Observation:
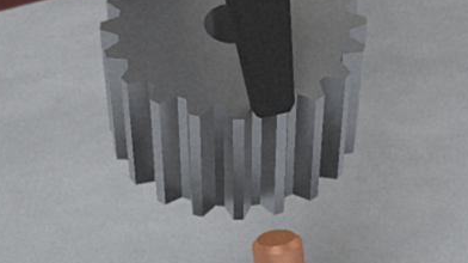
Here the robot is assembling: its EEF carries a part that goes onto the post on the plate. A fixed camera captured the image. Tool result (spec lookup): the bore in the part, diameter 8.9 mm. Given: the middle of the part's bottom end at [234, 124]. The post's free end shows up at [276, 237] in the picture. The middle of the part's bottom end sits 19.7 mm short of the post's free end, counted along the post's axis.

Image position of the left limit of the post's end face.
[256, 240]
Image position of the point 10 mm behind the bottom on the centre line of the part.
[234, 79]
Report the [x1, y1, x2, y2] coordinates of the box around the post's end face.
[256, 229, 295, 246]
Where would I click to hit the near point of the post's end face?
[277, 246]
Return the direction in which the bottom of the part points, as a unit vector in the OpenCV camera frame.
[-0.02, 0.68, 0.73]
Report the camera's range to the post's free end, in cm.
21.6 cm
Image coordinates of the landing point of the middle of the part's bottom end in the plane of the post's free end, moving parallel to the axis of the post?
[249, 235]
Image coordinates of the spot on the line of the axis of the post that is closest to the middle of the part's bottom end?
[261, 125]
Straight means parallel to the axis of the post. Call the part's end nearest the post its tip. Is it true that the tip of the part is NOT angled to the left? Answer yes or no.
no
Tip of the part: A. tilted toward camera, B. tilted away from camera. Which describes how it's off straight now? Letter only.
B
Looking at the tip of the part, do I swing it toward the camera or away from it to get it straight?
Toward
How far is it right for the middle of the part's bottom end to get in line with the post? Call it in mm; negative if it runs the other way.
4
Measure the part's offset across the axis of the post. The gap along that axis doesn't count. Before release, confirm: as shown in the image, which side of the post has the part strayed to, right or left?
Left
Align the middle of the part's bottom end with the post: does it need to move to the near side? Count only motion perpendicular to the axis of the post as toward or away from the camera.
Yes
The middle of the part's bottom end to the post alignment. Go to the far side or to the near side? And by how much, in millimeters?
2 mm to the near side
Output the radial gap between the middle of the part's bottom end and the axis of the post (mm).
5
